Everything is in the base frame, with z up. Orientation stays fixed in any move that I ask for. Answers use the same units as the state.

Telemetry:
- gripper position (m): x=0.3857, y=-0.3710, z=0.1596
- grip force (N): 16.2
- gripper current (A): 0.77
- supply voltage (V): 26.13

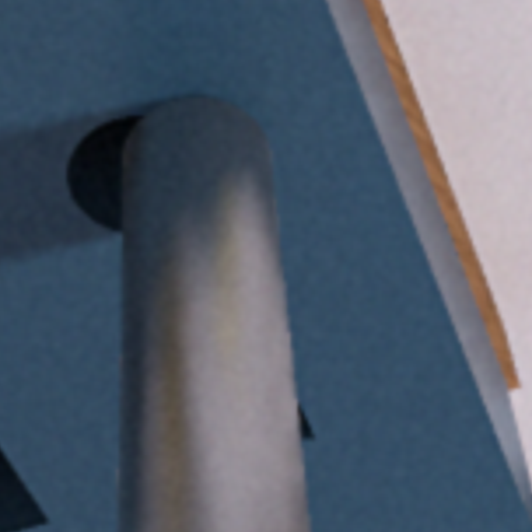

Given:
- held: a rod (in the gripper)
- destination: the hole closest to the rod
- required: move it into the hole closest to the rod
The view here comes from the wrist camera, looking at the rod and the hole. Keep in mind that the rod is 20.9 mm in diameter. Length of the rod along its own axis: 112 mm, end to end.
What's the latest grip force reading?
16.2 N

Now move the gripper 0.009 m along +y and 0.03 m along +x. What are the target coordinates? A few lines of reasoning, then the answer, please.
Now at x=0.3857, y=-0.3710, z=0.1596
Move by x=0.0300, y=0.0090, z=0.0000
x: 0.3857 + 0.0300 = 0.4157
y: -0.3710 + 0.0090 = -0.3620
z: 0.1596 + 0.0000 = 0.1596
Final answer: x=0.4157, y=-0.3620, z=0.1596
